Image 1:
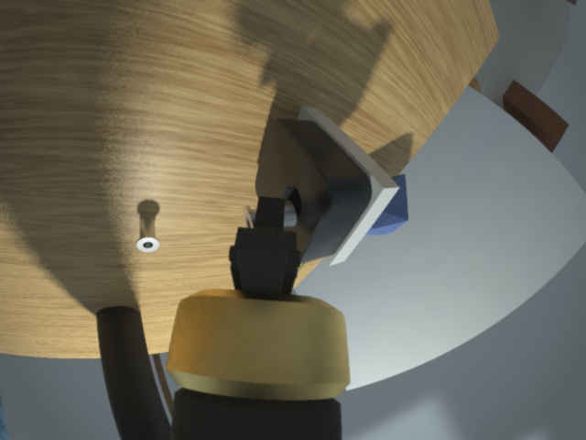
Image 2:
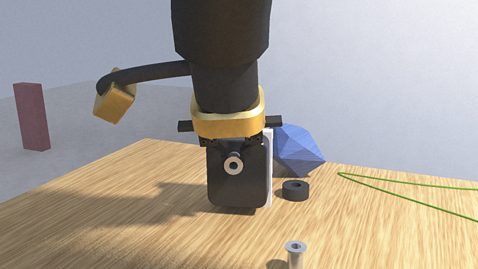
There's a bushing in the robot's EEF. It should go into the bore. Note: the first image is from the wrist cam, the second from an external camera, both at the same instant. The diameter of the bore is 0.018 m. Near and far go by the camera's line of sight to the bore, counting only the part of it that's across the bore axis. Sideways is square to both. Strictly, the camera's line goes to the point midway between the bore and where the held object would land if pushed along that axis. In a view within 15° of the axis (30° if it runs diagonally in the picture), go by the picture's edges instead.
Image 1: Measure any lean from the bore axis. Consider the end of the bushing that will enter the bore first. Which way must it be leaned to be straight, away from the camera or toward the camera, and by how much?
Away from the camera, 6°
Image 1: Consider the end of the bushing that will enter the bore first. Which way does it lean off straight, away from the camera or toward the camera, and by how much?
Toward the camera, 6°
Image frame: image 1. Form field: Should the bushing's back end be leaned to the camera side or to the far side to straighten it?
The back end should be leaned 6° to the camera side.
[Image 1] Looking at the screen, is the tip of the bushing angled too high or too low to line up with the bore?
Too high
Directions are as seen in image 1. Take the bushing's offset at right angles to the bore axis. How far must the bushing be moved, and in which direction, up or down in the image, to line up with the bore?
5.8 mm up
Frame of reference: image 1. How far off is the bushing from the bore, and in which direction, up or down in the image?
5.8 mm down
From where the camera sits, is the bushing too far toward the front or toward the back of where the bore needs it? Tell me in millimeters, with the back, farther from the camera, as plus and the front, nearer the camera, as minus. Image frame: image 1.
-3.0 mm
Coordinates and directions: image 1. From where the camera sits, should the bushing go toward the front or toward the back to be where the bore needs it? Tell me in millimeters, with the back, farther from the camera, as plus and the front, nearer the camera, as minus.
+3.0 mm
